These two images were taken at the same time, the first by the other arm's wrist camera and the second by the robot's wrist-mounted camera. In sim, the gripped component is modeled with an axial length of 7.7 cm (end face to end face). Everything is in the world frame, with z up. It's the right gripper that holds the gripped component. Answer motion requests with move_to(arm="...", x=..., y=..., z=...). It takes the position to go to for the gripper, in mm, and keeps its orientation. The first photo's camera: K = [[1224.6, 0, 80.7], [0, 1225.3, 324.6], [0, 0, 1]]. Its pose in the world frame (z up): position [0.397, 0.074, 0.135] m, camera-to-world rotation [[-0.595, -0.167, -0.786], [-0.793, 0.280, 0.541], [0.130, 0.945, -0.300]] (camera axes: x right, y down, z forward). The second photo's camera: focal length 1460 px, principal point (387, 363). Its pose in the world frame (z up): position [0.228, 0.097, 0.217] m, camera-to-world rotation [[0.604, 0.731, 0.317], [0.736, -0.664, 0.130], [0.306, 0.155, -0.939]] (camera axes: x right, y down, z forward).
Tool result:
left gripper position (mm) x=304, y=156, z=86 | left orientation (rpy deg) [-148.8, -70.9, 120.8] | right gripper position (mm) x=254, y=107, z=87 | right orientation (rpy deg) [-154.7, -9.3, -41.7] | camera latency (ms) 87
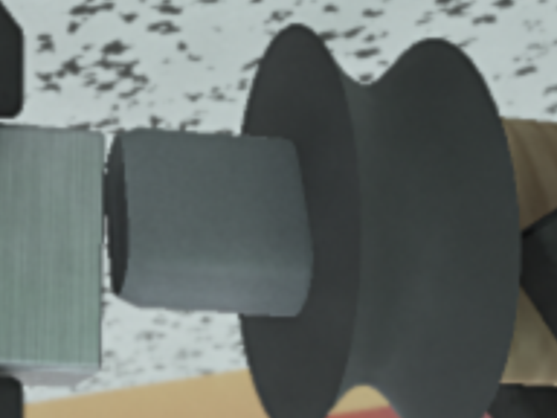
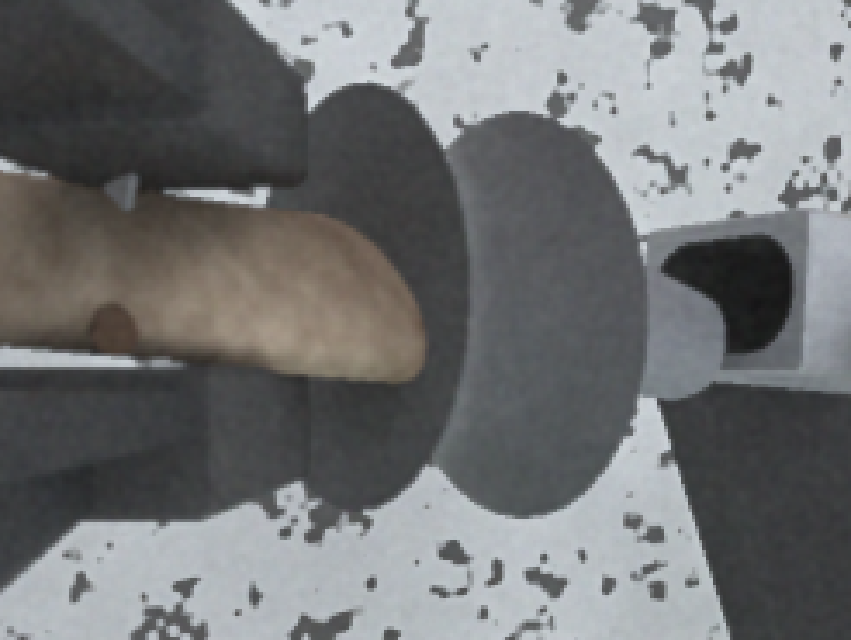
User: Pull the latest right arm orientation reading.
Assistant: [-154.7, -9.3, -41.7]

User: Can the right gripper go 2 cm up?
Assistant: move_to(arm="right", x=254, y=107, z=107)
